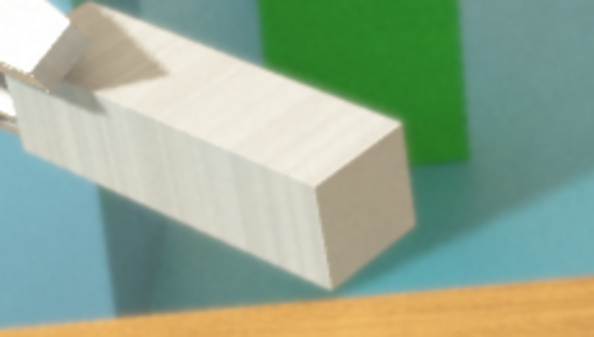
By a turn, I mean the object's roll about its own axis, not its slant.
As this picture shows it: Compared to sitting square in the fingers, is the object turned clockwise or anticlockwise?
Clockwise
